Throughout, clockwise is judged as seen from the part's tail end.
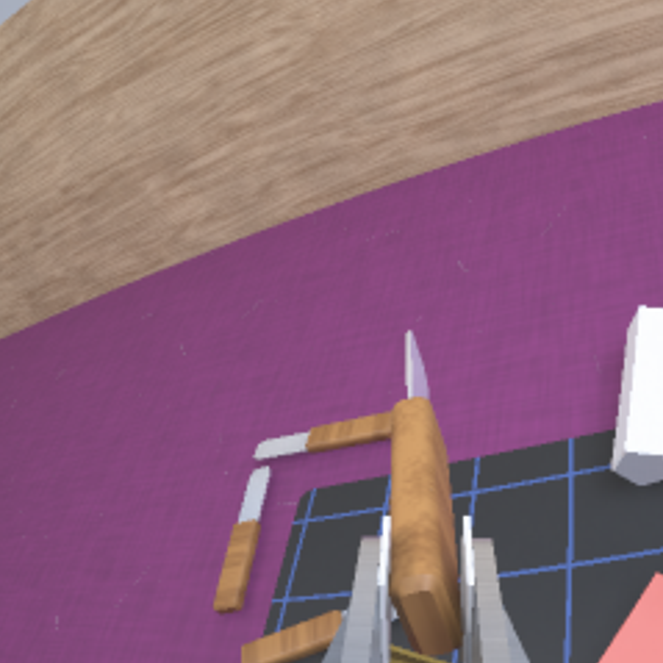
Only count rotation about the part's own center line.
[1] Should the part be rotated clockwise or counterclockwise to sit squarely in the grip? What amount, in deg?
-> clockwise, 16°
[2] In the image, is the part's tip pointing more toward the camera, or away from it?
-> away
